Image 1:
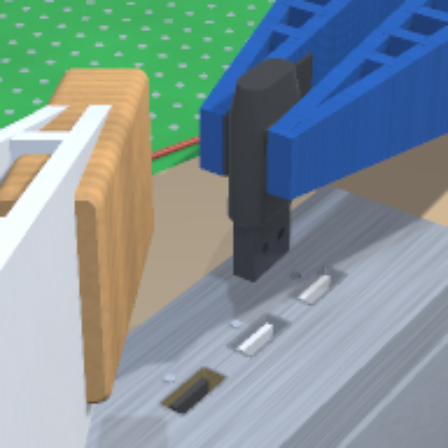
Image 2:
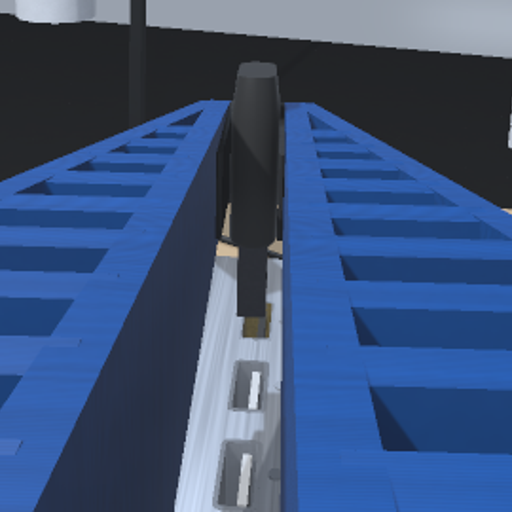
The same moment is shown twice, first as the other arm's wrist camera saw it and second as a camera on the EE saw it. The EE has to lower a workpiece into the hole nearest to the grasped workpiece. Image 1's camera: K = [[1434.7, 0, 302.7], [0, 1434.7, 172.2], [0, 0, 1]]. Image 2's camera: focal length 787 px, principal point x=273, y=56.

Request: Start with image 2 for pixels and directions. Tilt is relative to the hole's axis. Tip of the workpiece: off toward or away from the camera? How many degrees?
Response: Toward, 2°
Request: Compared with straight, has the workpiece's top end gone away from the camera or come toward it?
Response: Away
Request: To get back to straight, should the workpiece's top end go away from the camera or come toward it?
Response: Toward
